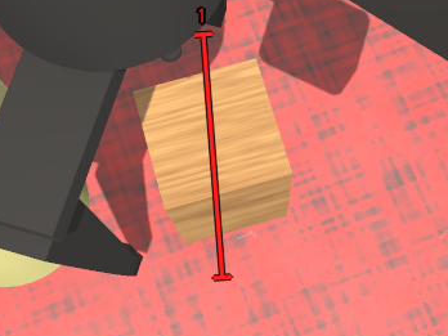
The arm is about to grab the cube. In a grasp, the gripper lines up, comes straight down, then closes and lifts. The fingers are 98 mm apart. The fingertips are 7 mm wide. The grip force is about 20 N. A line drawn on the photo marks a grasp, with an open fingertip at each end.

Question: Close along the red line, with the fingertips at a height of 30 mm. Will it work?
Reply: Yes.
